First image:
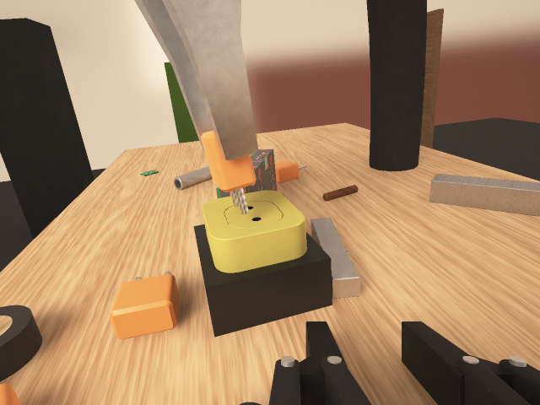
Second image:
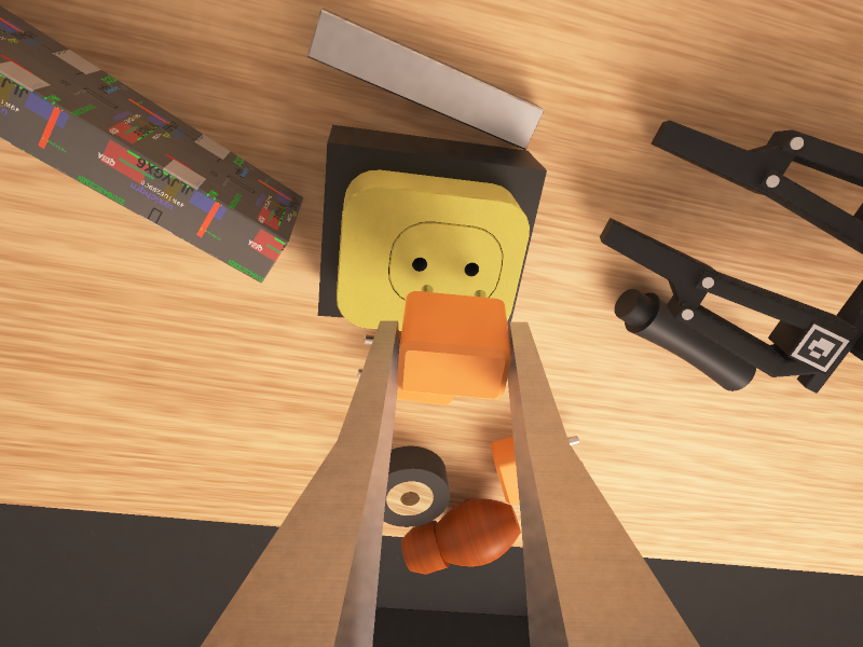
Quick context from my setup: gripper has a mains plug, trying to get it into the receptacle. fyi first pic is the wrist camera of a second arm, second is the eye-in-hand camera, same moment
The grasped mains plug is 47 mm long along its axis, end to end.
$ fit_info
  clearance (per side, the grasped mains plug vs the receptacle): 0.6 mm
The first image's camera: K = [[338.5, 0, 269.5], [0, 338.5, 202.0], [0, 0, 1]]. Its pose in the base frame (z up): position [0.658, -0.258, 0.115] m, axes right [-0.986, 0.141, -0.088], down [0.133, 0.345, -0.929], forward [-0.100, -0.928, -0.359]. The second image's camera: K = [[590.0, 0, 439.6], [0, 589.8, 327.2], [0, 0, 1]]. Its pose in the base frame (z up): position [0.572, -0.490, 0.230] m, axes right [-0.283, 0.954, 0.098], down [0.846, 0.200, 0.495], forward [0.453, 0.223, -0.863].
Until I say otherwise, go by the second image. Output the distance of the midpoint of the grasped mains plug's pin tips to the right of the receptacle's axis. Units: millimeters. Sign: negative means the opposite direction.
0.4
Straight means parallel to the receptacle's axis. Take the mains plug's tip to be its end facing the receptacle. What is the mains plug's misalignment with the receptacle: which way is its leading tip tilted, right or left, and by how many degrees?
Right, 8.1 degrees
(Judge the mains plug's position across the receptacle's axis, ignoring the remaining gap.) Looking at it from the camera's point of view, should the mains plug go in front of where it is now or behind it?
front
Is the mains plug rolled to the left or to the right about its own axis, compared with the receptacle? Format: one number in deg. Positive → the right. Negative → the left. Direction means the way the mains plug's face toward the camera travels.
-3.2
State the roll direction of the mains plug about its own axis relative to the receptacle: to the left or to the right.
Left
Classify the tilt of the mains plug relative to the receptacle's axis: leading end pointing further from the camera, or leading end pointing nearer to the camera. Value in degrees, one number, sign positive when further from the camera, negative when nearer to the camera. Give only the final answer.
-3.7
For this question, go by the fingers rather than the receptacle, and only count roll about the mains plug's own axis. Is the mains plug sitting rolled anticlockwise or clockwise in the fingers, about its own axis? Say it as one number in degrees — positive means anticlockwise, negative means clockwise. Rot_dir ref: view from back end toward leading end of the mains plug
-5.9
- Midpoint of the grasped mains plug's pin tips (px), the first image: (241, 209)
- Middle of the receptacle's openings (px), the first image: (252, 213)
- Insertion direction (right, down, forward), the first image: [0.09, 0.93, 0.36]
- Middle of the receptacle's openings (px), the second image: (445, 267)
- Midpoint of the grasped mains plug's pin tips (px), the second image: (453, 291)
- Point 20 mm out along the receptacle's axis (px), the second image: (452, 291)
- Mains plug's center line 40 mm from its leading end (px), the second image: (453, 361)
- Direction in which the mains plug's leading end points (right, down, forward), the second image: [0.02, -0.58, 0.82]
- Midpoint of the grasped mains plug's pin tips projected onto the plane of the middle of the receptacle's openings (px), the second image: (452, 285)
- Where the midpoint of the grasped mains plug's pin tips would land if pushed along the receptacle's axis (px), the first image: (242, 217)
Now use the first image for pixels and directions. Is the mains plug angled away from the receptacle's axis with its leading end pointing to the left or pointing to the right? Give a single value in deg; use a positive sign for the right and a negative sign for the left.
7.4
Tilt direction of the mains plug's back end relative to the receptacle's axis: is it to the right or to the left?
Left
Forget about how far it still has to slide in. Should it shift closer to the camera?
No
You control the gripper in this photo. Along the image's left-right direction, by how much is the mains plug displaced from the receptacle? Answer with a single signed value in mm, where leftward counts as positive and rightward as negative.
+6.3 mm
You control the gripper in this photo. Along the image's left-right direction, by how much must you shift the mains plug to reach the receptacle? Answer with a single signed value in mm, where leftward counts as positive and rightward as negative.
-6.3 mm
